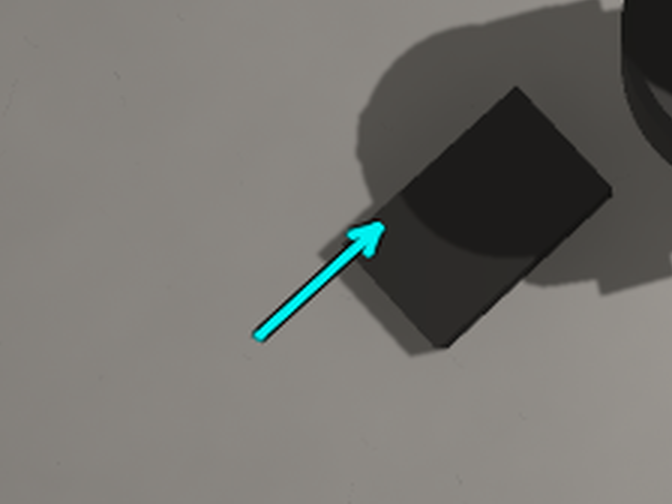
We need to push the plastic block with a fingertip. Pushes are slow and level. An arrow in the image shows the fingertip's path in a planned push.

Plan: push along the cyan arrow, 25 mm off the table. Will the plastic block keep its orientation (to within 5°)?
No.
